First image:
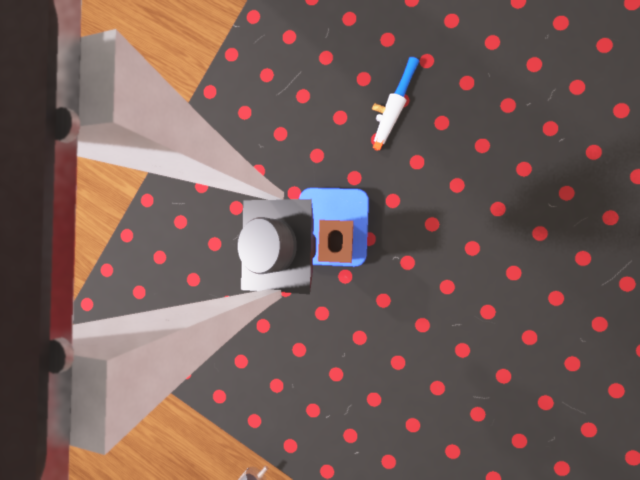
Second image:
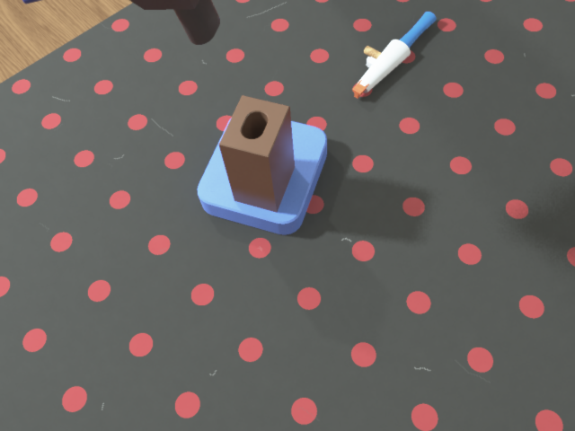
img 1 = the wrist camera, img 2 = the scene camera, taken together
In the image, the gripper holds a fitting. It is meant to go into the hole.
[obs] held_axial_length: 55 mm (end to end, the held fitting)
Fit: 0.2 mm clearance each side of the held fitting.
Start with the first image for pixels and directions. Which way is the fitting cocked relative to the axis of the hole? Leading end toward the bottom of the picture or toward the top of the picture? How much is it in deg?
1 degree down
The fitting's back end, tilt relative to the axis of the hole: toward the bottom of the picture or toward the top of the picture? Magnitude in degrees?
1 degree up
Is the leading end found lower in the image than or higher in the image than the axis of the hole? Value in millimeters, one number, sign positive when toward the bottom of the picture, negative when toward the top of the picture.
3
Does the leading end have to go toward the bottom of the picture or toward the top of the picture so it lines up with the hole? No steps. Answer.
Up
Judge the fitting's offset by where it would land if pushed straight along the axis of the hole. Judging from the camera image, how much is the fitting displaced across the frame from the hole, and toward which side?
11 mm toward the left
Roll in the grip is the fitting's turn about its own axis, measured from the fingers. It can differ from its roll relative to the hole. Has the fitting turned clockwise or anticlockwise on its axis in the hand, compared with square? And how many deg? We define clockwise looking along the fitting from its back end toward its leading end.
0 degrees
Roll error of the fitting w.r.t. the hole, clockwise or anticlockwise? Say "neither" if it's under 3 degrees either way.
neither
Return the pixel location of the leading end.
(308, 246)
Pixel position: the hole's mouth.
(335, 241)
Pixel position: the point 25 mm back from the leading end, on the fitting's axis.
(289, 245)
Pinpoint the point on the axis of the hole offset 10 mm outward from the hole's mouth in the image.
(334, 241)
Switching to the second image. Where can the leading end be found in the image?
(205, 30)
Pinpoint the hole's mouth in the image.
(254, 124)
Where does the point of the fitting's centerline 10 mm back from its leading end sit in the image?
(194, 8)
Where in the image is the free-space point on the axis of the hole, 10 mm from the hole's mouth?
(252, 110)
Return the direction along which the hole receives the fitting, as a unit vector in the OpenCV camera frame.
[0.06, 0.47, 0.88]
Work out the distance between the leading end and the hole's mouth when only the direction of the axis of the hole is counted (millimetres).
54
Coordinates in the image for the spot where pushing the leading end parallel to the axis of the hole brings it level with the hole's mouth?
(228, 124)
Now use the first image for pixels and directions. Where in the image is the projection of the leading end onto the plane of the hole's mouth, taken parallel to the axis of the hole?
(318, 245)
